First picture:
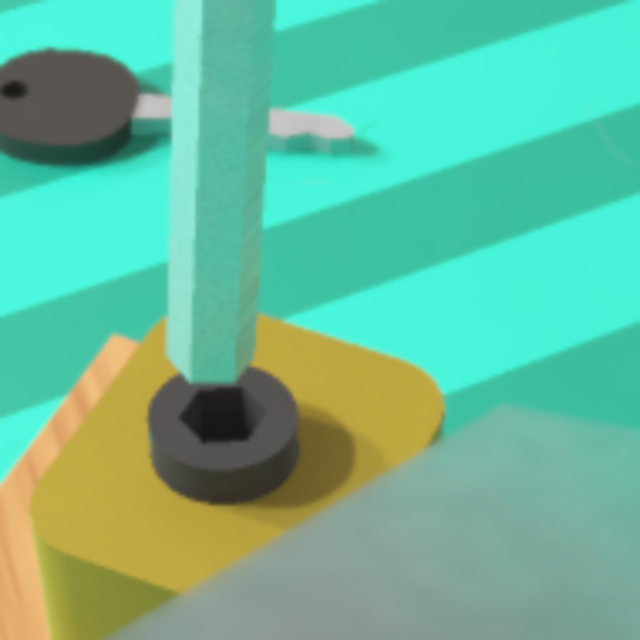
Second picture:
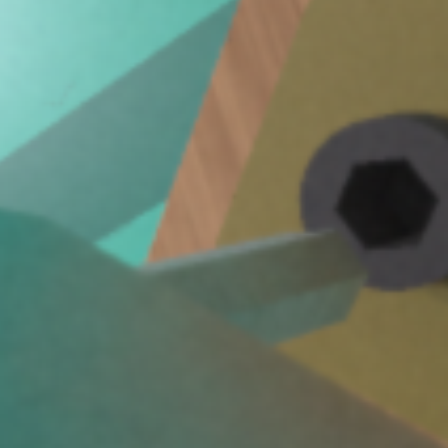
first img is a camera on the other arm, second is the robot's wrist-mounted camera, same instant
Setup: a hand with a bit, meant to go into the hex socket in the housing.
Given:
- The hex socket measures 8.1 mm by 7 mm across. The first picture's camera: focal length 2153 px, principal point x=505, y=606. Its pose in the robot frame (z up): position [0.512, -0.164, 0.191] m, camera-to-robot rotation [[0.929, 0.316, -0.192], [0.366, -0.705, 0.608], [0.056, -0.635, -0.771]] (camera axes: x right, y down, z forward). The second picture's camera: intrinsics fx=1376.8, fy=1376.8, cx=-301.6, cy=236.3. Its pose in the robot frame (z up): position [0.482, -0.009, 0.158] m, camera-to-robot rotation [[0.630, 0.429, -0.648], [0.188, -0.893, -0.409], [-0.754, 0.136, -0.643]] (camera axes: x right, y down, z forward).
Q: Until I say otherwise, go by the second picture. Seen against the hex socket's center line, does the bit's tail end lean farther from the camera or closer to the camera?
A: Closer

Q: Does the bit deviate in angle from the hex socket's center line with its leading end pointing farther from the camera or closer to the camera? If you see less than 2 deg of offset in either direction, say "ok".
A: Farther

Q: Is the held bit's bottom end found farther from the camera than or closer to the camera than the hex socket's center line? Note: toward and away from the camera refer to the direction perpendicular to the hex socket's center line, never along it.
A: Farther

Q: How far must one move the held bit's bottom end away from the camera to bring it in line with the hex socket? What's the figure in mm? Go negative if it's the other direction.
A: -1.7

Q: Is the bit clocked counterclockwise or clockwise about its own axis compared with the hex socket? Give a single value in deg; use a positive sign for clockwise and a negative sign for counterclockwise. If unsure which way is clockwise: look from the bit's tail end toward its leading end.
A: 1
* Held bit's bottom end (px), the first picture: x=210, y=360
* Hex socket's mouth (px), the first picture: x=222, y=414
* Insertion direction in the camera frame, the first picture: [-0.06, 0.63, 0.77]
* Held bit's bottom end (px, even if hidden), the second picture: x=318, y=275
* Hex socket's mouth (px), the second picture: x=385, y=204
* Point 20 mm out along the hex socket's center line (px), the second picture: x=259, y=239
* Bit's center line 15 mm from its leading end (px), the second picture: x=229, y=300
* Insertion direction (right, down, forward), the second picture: [0.75, -0.14, 0.64]
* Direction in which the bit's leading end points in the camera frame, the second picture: [0.70, -0.09, 0.70]
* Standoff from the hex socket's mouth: 10.6 mm
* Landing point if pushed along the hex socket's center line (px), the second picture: x=381, y=254
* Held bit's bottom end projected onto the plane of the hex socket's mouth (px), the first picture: x=216, y=446
